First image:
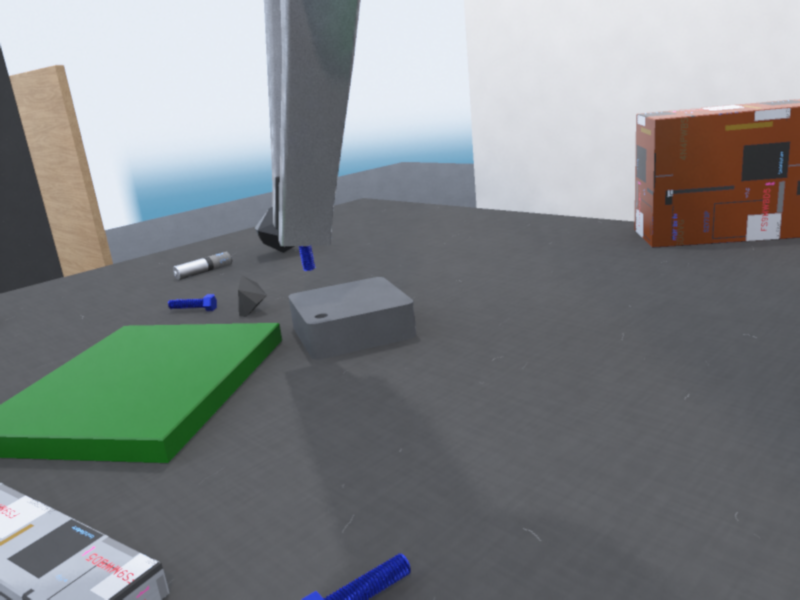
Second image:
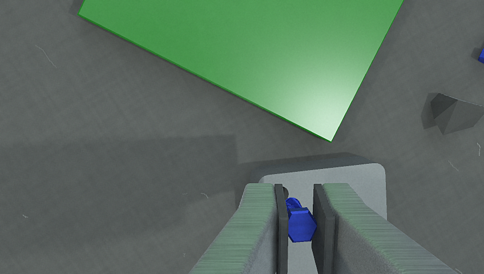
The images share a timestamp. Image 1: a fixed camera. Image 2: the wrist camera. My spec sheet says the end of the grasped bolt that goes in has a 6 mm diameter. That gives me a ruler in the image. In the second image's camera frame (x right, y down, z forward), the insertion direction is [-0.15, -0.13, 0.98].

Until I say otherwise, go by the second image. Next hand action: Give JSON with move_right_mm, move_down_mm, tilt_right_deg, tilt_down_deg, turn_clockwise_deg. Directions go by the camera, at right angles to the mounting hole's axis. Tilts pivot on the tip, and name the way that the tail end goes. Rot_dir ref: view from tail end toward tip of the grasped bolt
{"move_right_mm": 1.7, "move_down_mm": 2.5, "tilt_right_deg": 9, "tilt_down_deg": 3, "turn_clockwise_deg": 0}
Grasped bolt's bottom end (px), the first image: (309, 268)
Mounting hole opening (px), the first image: (321, 315)
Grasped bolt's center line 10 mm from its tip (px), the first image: (305, 249)
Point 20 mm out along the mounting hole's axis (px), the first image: (315, 277)
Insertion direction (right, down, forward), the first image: [0.10, 0.94, 0.32]
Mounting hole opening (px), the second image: (280, 194)
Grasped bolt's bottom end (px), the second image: (291, 205)
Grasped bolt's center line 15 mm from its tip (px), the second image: (296, 215)
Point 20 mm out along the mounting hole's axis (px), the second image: (292, 207)
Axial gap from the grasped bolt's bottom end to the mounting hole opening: 25.1 mm
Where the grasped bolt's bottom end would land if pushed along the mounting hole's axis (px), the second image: (276, 188)
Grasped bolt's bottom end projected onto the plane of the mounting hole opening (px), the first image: (316, 317)
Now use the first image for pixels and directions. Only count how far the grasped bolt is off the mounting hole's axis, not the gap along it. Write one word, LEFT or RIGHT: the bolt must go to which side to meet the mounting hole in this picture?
RIGHT
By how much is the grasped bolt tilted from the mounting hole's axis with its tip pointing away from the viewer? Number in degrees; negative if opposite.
9
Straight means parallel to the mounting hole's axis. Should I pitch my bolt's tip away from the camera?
No.
